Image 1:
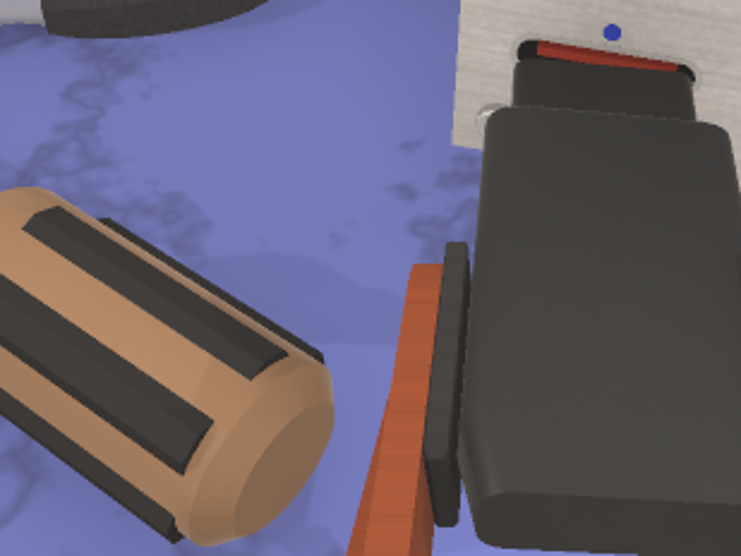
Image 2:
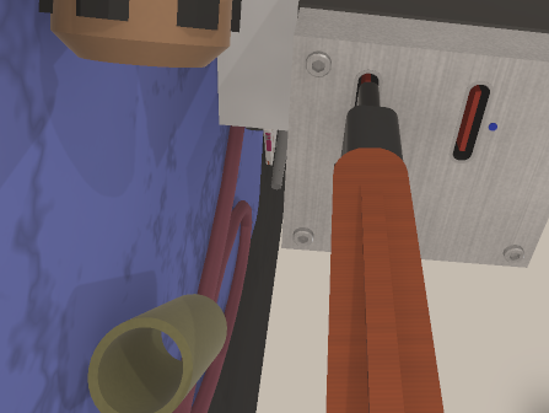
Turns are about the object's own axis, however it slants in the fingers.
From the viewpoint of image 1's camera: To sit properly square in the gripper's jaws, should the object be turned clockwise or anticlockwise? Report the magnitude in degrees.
anticlockwise, 6.9 degrees
